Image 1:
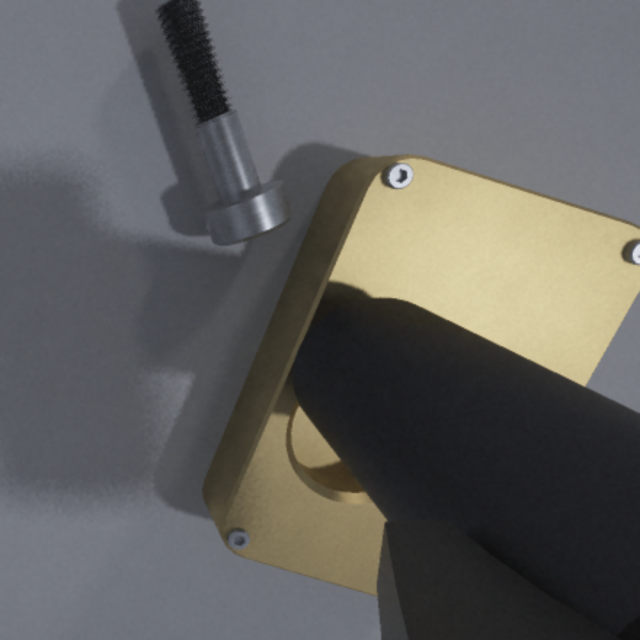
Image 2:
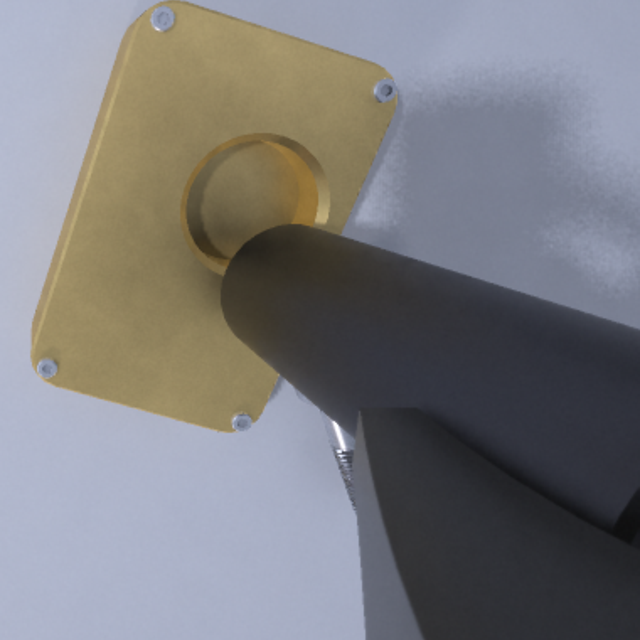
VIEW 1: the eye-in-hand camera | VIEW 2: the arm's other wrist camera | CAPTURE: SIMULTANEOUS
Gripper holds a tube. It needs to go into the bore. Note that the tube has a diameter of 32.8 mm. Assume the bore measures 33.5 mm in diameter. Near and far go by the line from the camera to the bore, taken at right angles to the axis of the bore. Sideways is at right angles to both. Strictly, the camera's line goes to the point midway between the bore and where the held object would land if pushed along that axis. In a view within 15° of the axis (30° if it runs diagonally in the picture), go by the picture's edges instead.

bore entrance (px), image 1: (366, 433)
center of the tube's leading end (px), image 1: (371, 371)
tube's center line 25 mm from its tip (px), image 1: (426, 416)
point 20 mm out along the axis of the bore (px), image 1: (411, 470)
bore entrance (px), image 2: (254, 208)
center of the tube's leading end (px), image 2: (286, 290)
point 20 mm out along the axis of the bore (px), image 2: (288, 224)
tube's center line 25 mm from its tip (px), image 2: (348, 325)
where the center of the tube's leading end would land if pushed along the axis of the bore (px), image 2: (270, 278)
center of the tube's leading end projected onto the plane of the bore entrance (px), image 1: (351, 358)
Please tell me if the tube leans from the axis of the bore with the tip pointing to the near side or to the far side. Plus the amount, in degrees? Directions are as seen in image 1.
2° to the far side
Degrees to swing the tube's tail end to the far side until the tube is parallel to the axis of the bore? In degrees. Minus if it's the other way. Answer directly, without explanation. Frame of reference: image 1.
2
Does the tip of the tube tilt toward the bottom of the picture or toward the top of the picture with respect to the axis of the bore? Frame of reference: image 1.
up
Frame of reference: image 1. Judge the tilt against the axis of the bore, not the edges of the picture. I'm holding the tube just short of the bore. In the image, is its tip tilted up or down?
Up
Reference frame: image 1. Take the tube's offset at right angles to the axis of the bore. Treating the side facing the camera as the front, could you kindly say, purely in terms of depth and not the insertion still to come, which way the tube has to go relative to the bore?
Toward the back
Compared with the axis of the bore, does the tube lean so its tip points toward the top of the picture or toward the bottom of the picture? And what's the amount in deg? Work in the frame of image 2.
4° down
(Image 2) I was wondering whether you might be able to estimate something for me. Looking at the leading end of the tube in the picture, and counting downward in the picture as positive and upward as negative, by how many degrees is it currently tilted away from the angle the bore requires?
+4°
